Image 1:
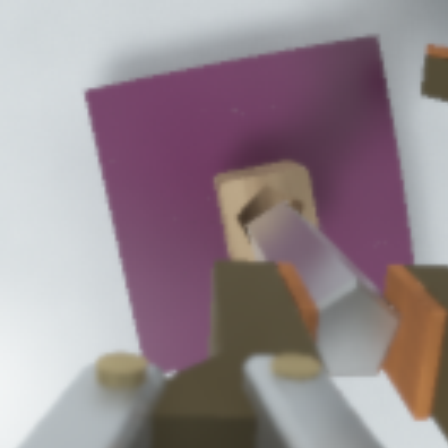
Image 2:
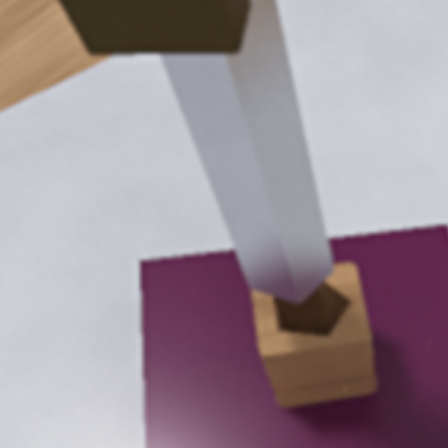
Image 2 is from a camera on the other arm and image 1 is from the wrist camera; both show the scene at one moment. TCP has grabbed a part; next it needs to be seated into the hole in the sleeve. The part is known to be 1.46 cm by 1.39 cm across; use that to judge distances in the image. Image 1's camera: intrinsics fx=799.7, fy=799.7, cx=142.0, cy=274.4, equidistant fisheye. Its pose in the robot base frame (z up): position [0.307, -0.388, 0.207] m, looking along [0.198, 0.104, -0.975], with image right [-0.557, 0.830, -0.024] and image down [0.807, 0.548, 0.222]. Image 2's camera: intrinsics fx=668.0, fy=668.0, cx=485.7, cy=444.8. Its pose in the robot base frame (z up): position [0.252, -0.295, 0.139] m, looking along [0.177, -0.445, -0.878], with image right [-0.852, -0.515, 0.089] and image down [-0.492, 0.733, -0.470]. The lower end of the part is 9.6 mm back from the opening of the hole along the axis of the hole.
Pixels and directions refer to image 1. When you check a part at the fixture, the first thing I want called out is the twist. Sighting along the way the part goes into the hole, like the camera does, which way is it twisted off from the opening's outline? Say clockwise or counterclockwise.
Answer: clockwise
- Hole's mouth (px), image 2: (309, 306)
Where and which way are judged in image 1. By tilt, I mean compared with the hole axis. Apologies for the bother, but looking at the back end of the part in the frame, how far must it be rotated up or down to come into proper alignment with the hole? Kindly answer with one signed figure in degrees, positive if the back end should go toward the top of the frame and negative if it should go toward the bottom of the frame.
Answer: +2.1°
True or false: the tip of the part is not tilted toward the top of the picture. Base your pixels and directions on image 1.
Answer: False
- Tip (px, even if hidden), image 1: (280, 236)
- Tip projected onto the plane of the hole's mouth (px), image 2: (299, 308)
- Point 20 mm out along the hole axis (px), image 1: (285, 237)
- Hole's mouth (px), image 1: (271, 220)
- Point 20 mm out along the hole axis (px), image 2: (292, 227)
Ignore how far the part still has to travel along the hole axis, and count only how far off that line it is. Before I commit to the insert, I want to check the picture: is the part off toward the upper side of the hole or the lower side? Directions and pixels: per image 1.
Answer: It's off toward the lower side in the picture.
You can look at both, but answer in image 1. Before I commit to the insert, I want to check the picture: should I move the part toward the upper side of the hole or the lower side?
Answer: Move it toward the upper side in the picture.
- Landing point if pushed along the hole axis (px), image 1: (274, 229)
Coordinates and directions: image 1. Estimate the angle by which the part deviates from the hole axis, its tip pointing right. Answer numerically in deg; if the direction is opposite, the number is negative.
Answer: -0.8
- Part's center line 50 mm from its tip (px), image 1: (333, 309)
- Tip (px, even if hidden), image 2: (291, 273)
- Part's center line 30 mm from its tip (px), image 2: (246, 123)
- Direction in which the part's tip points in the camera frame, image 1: [0.01, -0.26, 0.97]
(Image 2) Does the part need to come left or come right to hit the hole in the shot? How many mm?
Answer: Right, 2 mm
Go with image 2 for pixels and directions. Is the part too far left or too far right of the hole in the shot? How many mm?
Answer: Left, 2 mm
